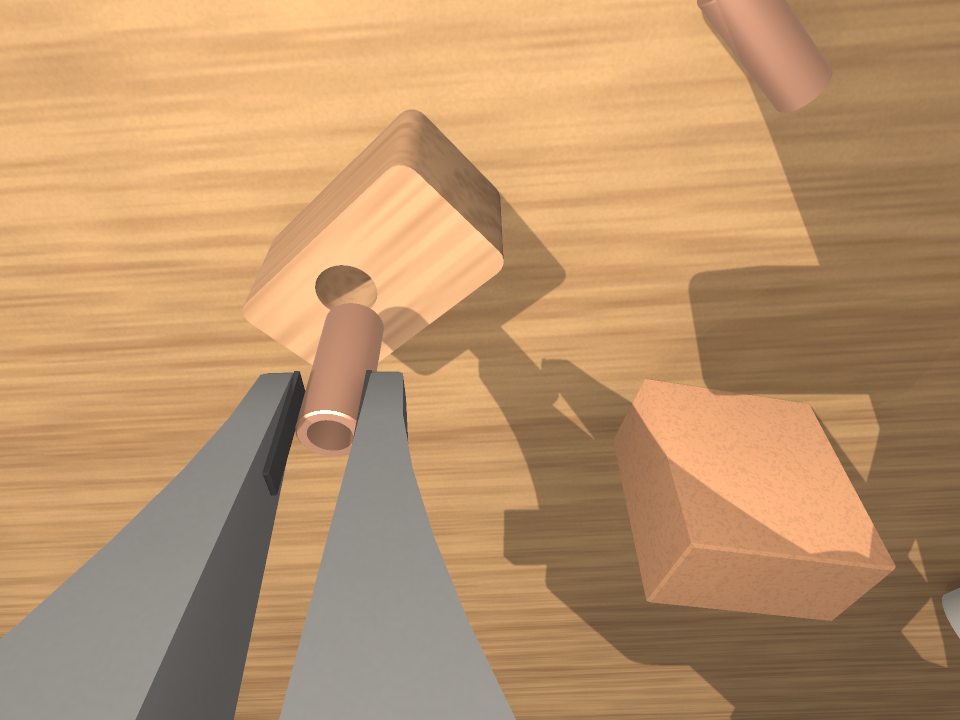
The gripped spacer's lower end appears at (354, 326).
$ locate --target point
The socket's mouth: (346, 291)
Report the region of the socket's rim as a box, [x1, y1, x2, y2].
[315, 265, 377, 315]

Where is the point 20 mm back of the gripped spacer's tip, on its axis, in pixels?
(334, 415)

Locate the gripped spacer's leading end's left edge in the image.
(325, 319)

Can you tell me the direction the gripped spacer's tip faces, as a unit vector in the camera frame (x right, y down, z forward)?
[0.00, -0.68, 0.74]

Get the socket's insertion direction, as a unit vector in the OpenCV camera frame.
[0.00, -0.67, 0.74]

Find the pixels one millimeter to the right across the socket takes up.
5.8

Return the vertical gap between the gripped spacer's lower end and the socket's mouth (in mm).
9.7 mm

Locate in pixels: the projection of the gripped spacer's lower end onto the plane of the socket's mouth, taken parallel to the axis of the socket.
(362, 291)

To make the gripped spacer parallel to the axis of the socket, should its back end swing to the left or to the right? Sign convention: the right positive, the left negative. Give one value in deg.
0

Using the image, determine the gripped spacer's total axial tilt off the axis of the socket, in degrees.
1°
